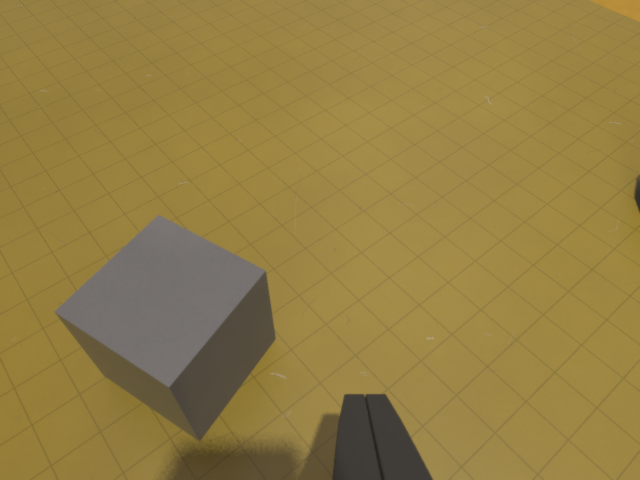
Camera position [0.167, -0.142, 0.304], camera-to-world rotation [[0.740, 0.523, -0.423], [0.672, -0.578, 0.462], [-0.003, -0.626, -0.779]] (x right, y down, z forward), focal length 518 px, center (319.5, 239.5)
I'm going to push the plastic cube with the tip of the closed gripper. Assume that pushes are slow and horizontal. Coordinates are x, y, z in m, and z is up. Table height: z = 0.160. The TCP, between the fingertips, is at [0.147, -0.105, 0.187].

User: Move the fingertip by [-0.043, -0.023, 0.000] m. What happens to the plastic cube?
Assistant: It slides, and turns clockwise by about 25° (seen from above).

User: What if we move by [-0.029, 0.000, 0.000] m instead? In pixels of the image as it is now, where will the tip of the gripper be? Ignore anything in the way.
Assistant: [273, 347]

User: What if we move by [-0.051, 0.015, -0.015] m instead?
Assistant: [261, 294]
